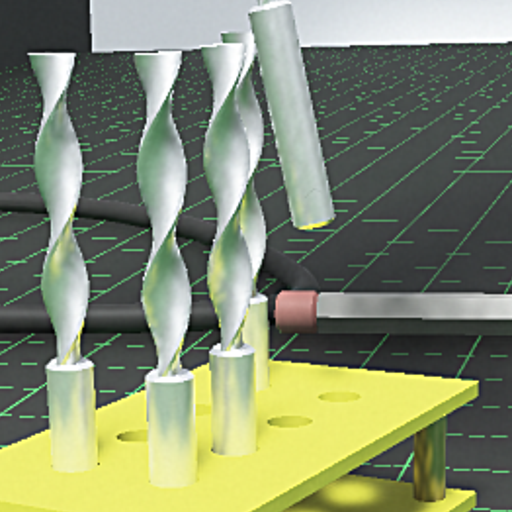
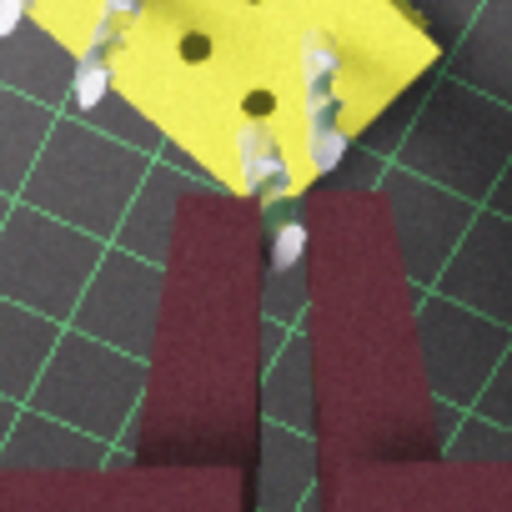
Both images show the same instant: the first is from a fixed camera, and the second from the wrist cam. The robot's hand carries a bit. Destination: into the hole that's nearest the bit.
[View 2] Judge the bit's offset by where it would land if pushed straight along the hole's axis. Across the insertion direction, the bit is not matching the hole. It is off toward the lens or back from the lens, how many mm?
Toward the lens, 3.5 mm.
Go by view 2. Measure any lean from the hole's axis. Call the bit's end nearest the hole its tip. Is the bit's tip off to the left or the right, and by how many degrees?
The left, 3°
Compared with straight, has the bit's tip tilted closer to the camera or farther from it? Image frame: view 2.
Farther from the camera.
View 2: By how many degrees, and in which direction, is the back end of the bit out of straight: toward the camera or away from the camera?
11°, toward the camera
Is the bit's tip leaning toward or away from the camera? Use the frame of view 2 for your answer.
It's leaning away from the camera.
